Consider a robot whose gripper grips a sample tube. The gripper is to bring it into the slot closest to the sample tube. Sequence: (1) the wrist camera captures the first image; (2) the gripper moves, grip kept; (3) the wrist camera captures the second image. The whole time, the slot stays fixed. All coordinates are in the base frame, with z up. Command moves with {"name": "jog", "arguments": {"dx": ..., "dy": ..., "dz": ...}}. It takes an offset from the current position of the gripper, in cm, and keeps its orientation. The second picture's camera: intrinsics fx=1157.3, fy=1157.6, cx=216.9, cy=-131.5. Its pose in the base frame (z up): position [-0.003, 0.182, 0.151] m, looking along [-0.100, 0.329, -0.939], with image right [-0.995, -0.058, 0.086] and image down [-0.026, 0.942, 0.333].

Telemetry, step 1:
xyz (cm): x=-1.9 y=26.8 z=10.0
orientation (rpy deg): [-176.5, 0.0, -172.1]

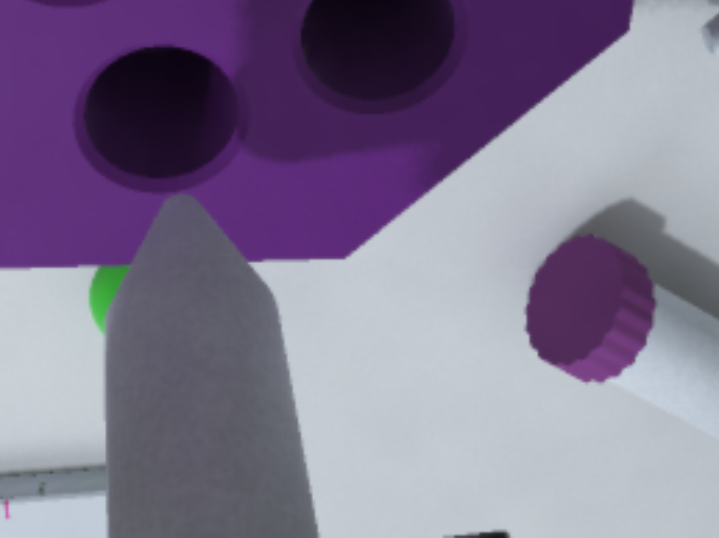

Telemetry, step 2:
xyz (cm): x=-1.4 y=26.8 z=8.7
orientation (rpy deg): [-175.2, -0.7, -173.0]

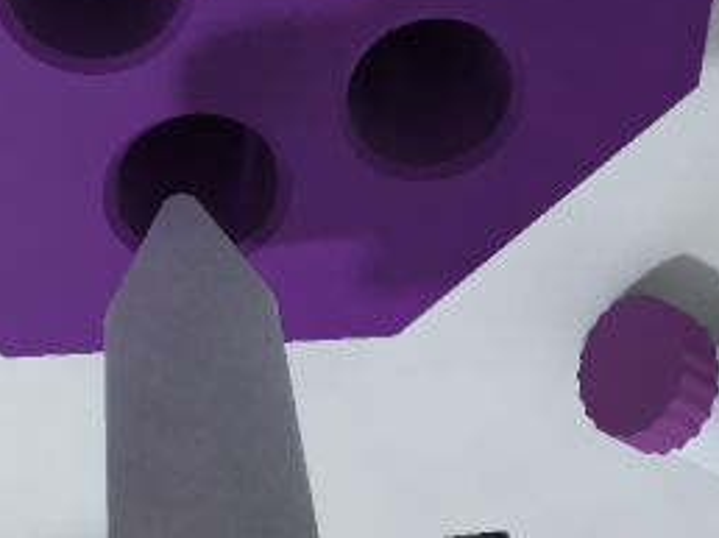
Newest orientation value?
[-175.2, -0.7, -173.0]
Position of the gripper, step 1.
x=-1.9 y=26.8 z=10.0
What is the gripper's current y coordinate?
26.8 cm
